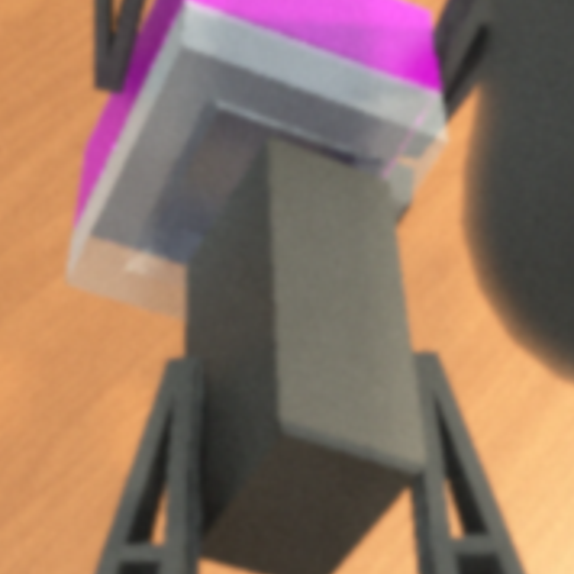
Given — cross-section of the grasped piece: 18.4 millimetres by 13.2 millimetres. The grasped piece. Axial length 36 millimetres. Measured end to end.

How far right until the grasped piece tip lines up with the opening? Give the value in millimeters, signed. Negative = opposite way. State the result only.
-4

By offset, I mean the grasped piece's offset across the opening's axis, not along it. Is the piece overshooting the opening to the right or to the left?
right

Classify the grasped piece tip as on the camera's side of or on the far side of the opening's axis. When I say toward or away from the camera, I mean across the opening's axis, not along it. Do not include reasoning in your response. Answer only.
camera's side

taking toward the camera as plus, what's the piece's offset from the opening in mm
+3 mm

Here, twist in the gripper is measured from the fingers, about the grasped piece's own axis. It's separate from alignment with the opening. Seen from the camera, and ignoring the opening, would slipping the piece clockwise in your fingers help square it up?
No

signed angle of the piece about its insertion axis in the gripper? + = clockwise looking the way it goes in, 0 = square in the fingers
+28°

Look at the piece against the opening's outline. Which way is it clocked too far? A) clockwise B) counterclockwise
A

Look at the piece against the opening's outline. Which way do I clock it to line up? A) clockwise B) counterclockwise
B

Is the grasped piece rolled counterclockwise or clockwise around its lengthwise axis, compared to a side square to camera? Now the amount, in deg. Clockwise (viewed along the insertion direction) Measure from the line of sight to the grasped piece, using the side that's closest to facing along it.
clockwise, 29°

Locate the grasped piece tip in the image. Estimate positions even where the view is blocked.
(285, 220)

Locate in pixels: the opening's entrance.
(249, 215)

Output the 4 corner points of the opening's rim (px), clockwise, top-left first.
(219, 119), (359, 168), (276, 303), (145, 260)

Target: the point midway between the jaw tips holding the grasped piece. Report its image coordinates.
(302, 371)

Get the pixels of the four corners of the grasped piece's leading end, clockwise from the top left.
(270, 138), (381, 179), (299, 295), (194, 259)

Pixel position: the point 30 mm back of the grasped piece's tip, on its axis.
(298, 455)

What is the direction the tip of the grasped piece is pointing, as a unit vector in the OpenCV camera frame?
[-0.04, -0.65, 0.76]

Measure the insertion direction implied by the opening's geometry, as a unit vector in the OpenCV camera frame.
[-0.01, -0.64, 0.77]

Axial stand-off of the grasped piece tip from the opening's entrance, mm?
5 mm

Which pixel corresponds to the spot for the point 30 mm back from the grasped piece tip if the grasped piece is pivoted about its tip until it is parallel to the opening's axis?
(288, 452)

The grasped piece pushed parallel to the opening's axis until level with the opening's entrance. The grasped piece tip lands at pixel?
(285, 191)

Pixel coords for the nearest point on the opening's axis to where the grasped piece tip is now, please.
(248, 244)
